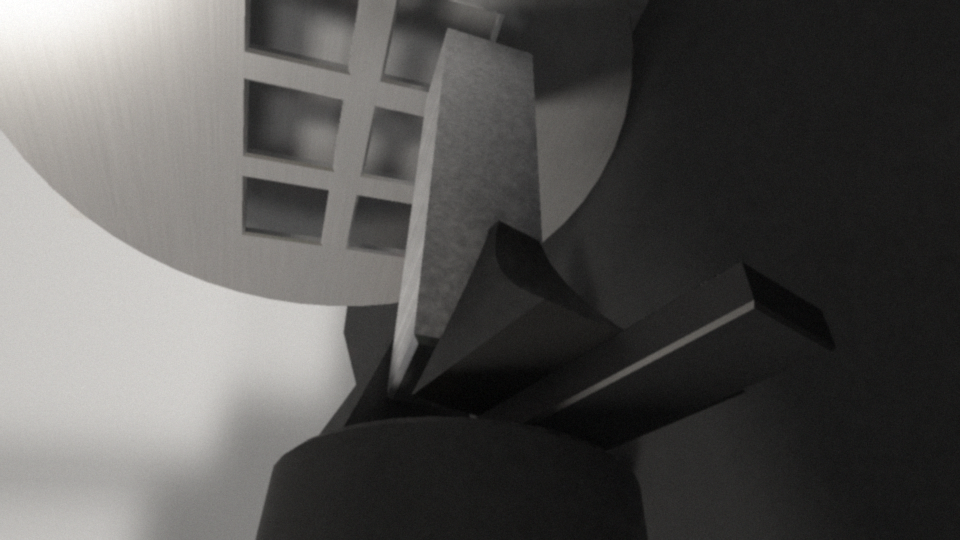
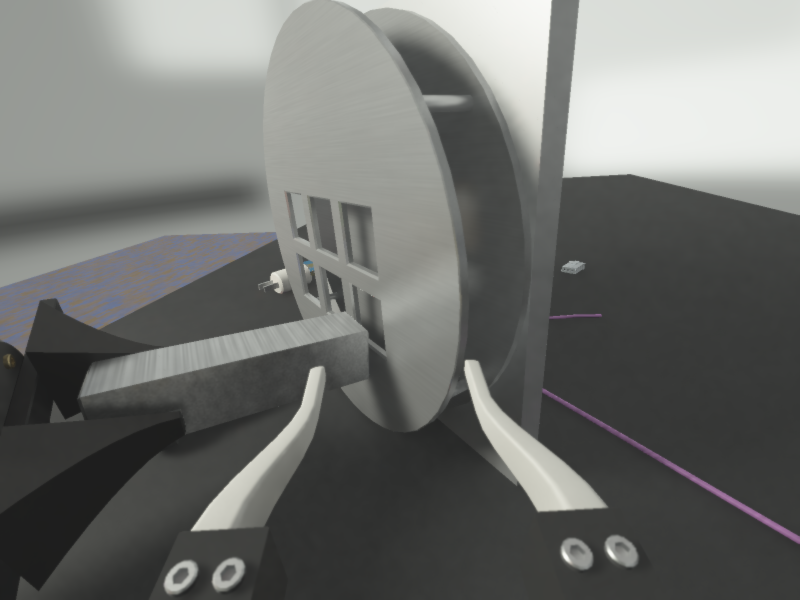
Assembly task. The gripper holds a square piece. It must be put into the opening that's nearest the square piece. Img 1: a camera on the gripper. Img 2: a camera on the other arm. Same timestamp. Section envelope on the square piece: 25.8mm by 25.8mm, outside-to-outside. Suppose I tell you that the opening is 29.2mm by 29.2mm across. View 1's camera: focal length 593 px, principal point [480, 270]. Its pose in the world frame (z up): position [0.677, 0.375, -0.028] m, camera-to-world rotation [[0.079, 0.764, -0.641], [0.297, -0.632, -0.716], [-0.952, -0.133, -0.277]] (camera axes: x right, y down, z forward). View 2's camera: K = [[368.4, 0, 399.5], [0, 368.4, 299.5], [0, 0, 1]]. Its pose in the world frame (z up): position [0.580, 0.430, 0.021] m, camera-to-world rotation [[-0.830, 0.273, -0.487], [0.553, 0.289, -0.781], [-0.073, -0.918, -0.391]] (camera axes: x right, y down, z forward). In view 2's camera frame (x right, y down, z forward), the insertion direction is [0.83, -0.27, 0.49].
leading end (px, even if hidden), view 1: [477, 75]
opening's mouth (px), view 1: [440, 48]
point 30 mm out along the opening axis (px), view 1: [444, 107]
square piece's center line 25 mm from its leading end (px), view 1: [474, 127]
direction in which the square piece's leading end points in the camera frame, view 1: [0.02, -0.78, 0.62]
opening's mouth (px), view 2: [367, 320]
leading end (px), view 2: [358, 343]
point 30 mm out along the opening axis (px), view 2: [308, 340]
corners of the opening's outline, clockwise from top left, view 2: [350, 284], [379, 301], [385, 358], [356, 335]
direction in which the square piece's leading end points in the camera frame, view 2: [0.86, -0.17, 0.48]
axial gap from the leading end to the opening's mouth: 4.9 mm
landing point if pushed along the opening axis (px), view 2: [366, 340]
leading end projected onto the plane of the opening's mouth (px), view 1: [476, 67]
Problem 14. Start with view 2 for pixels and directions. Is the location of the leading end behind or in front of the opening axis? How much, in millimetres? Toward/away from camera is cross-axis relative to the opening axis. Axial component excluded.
behind, 8.9 mm
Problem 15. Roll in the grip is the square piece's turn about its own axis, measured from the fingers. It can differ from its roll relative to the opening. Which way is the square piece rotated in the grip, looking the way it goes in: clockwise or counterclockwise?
counterclockwise
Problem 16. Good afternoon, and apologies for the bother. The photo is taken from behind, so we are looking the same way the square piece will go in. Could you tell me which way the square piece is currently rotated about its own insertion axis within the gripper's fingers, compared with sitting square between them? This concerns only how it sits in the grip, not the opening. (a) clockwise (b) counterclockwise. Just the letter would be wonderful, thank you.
b
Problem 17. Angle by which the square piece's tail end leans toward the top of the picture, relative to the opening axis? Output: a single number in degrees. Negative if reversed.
+6
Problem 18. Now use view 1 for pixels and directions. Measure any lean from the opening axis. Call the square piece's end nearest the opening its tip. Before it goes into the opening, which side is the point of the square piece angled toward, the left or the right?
It's angled toward the right.
